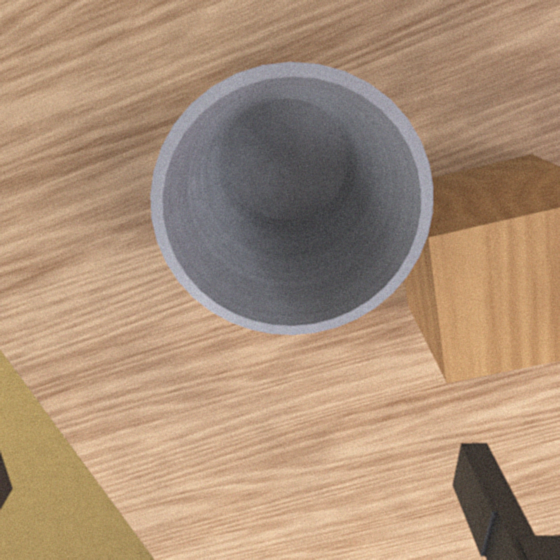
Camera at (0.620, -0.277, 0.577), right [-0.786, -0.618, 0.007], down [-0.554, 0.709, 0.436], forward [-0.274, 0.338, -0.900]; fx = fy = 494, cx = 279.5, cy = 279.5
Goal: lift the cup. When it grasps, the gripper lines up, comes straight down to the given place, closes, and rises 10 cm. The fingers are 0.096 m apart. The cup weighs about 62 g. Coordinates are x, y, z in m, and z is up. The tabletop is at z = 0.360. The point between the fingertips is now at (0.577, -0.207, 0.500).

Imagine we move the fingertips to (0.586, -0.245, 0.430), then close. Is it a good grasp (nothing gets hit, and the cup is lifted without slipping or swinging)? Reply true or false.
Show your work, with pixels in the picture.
Open fingertips: (144, 208) and (454, 206)
Their height above the table: 0.070 m
Way in: clear.
The fingers overlap it by 0.005 m from their tips.
Width at the pads: 0.083 m
Once gripped, the pads press on it head-on.
Weight: about 62 g
Center of mass: (288, 180), 0.002 m horizontally from the middle of where it's gripped
The pads can hold that.
Answer: true

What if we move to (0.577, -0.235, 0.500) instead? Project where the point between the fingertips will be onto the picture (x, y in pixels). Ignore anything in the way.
(316, 381)

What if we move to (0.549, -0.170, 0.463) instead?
(244, 486)
